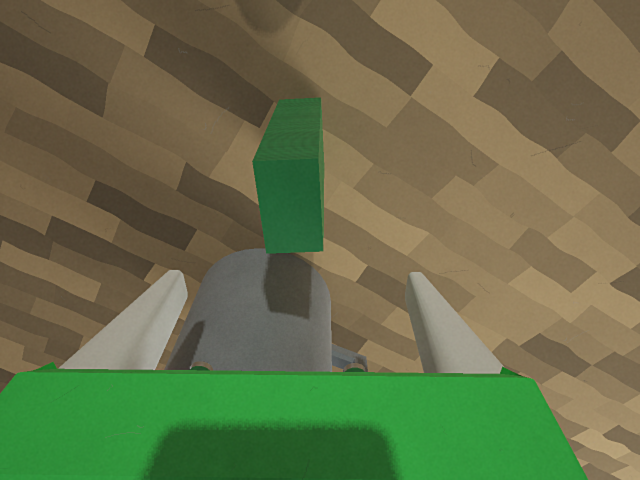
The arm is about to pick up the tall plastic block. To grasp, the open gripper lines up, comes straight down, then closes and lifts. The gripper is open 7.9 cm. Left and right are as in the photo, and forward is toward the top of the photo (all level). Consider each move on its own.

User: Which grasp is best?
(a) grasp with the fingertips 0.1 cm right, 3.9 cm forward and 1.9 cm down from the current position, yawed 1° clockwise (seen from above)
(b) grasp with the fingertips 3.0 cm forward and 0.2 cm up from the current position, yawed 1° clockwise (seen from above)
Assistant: (a)

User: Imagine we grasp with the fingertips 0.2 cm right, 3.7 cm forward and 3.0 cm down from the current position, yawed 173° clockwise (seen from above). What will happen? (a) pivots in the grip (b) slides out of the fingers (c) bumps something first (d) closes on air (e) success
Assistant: e

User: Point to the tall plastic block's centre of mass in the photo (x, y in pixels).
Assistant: (297, 163)

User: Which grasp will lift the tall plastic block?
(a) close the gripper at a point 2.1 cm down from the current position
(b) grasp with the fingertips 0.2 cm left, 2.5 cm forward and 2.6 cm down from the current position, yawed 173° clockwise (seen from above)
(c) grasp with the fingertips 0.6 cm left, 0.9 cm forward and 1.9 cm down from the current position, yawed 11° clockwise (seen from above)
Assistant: (b)

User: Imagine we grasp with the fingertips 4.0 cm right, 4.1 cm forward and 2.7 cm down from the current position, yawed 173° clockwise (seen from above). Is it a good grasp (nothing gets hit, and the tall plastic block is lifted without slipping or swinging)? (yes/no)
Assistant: no

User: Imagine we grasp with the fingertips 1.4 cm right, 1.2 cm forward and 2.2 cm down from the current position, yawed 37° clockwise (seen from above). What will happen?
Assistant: A finger catches its edge, and pushes it aside.

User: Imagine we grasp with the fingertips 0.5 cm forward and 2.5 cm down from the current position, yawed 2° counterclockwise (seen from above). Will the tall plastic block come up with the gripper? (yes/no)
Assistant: no
